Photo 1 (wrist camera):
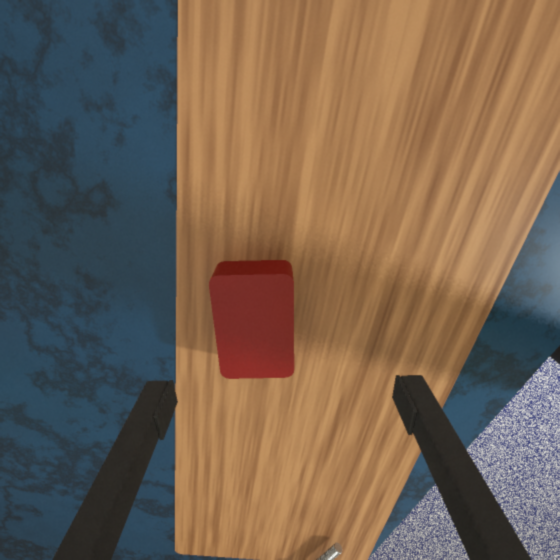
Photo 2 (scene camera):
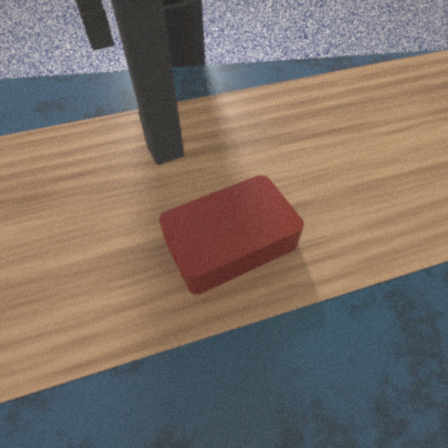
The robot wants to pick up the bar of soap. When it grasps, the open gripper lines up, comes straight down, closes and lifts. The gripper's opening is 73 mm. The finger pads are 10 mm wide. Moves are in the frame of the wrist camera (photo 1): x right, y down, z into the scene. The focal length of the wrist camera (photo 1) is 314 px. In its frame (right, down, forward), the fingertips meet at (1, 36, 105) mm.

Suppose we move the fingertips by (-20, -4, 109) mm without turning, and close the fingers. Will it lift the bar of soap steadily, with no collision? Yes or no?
Yes

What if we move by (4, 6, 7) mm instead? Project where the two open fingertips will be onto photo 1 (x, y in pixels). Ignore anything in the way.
(192, 399) and (396, 395)

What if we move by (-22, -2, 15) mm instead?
(131, 372) and (322, 368)
